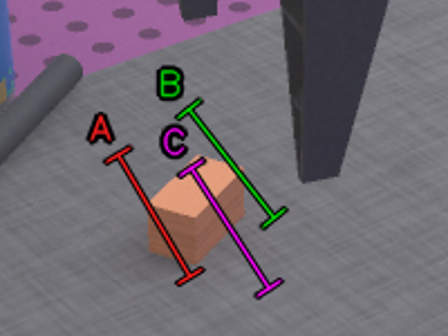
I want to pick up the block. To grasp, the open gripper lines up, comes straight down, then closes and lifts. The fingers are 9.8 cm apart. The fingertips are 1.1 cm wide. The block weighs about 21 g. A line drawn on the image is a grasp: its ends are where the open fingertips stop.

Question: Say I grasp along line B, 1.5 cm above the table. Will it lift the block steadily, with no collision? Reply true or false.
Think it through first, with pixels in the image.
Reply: Open fingertips: (188, 109) and (274, 218)
Way in: clear.
The fingers overlap it by 0.9 cm from their tips.
They only catch its edge, so the first finger pushes it aside.
Answer: false
